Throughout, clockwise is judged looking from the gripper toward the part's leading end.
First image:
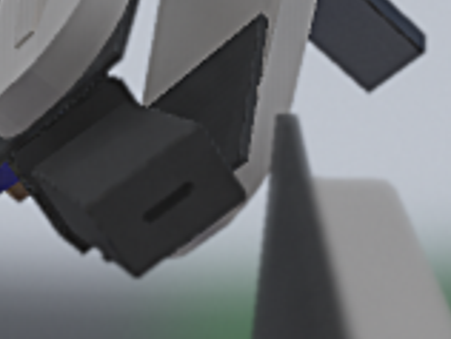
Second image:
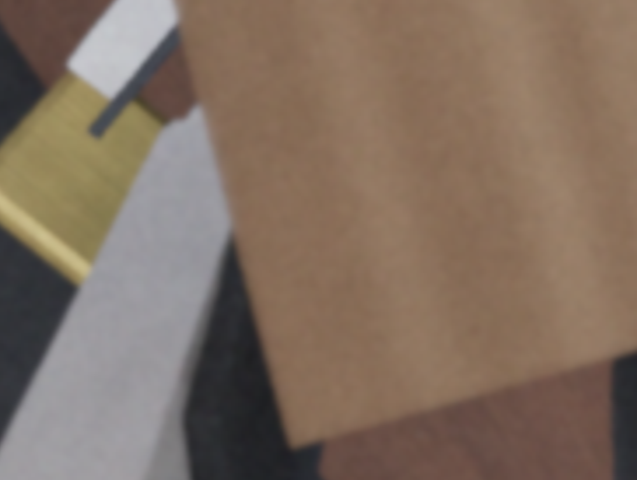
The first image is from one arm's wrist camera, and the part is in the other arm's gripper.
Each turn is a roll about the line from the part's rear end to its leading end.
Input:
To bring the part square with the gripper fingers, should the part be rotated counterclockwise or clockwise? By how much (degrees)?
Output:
clockwise, 17.2°

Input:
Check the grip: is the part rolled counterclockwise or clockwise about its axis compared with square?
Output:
counterclockwise
